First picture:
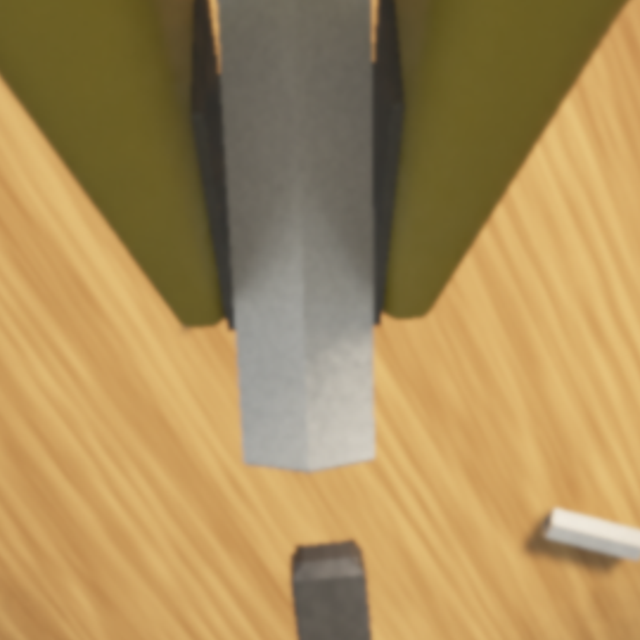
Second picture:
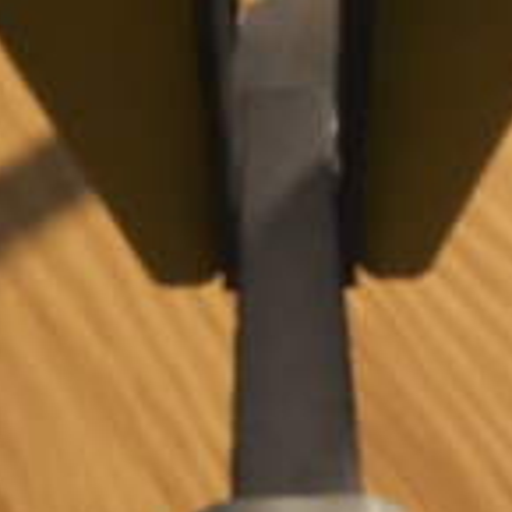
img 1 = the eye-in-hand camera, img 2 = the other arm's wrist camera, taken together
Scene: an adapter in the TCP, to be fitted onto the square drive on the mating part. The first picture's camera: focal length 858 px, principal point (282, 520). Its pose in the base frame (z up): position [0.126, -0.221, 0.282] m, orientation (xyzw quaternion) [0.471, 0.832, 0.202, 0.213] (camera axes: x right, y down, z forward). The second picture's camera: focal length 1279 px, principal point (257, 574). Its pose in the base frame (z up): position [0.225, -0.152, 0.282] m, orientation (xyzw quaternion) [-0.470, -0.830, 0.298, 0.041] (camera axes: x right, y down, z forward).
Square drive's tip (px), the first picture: (325, 551)
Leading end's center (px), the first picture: (308, 453)
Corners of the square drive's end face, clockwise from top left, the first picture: (295, 543), (354, 537), (358, 559), (295, 565)
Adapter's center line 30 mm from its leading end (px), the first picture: (297, 110)
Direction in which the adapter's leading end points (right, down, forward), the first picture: [0.04, 0.94, 0.33]
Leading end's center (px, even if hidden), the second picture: (279, 228)
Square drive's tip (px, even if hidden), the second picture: (285, 122)
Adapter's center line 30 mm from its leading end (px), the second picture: (299, 75)
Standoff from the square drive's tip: 5.6 mm
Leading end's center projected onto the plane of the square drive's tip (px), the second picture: (279, 263)
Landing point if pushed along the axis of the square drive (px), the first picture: (314, 508)
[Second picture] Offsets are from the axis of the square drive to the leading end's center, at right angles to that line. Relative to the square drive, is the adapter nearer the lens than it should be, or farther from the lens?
Farther
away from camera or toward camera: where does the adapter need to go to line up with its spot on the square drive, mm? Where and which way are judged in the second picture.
toward camera, 11.7 mm
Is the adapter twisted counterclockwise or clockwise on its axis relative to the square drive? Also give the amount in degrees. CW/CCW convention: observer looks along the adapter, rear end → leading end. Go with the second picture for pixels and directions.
0.0 degrees
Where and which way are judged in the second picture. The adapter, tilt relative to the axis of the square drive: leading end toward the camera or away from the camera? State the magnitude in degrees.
Away, 0.1 degrees
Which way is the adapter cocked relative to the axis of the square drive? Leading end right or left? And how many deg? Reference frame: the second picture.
Left, 4.3 degrees
